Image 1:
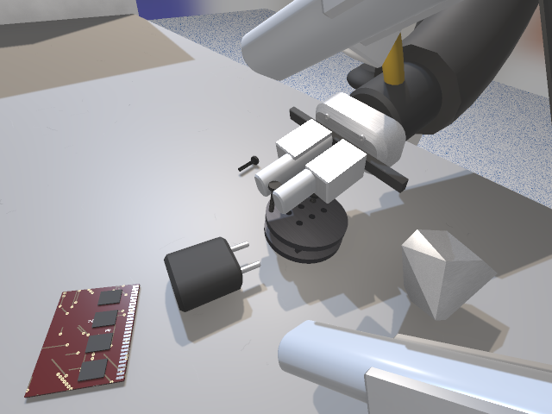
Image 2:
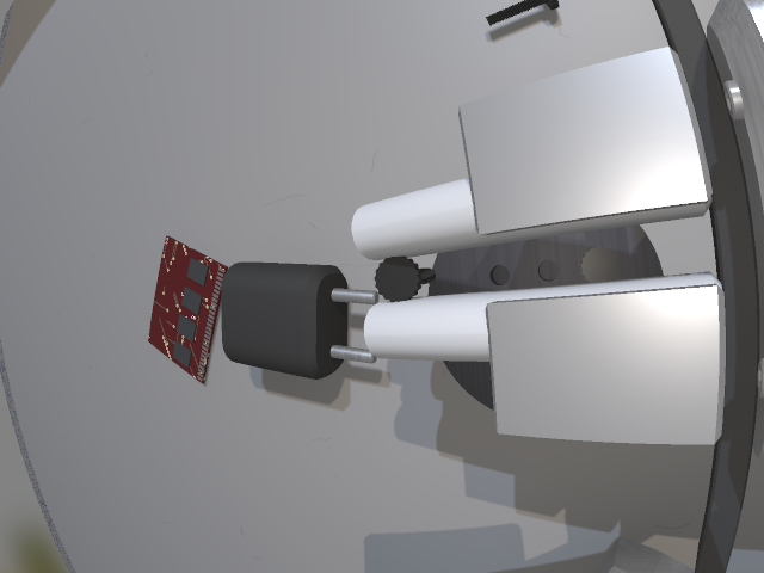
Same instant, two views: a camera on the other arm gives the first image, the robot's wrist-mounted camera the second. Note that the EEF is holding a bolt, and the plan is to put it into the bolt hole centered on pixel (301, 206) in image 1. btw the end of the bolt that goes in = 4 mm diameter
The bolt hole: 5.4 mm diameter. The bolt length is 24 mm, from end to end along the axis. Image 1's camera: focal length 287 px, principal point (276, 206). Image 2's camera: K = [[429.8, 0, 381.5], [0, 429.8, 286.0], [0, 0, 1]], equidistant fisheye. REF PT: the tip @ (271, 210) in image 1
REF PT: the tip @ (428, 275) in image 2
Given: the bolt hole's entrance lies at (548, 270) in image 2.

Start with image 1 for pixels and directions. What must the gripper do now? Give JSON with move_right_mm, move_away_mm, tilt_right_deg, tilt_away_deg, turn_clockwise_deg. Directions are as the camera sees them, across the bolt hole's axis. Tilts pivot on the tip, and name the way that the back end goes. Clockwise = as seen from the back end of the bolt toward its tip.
{"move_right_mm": 22.3, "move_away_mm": 19.9, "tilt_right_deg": -2, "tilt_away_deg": -2, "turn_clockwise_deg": 0}
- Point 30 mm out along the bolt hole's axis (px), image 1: (307, 177)
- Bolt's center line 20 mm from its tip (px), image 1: (274, 190)
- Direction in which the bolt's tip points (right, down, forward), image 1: [-0.13, 0.73, 0.67]
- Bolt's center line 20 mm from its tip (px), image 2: (403, 278)
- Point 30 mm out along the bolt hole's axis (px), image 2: (543, 274)
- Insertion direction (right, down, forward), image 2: [0.41, -0.06, 0.91]
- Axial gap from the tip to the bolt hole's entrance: 9.4 mm
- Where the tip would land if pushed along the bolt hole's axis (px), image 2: (438, 274)
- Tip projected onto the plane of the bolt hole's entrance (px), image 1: (270, 219)

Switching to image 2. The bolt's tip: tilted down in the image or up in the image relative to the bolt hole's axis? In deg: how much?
0 deg
